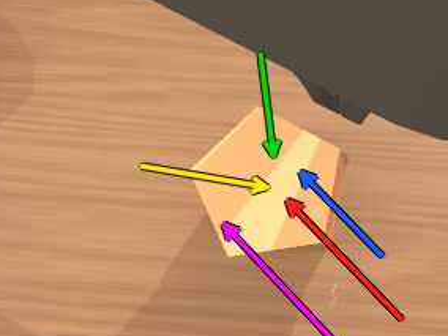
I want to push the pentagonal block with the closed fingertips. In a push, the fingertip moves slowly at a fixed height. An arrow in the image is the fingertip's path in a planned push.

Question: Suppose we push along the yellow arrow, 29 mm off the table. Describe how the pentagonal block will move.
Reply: It slides along with almost no turn.
